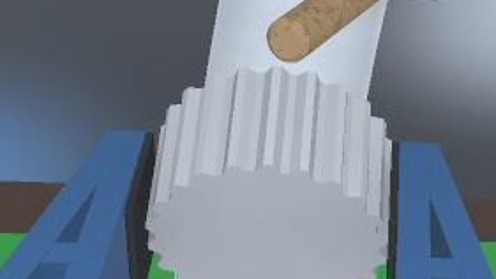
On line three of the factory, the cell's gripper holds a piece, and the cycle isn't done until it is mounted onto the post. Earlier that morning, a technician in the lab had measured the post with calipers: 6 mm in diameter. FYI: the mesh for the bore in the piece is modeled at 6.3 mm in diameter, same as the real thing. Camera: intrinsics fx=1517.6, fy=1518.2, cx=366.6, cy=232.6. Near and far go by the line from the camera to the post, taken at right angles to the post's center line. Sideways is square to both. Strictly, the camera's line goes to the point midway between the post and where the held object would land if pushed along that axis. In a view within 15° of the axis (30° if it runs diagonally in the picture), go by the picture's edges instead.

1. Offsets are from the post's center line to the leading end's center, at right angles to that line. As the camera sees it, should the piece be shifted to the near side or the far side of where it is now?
the far side
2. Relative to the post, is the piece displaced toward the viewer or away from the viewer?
Toward the viewer
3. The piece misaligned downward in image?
Yes
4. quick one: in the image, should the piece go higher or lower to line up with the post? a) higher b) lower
a
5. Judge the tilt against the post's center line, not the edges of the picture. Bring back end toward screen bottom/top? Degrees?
Toward screen top, 32°
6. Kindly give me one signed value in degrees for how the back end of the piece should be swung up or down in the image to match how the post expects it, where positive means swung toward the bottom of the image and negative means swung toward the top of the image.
-32°
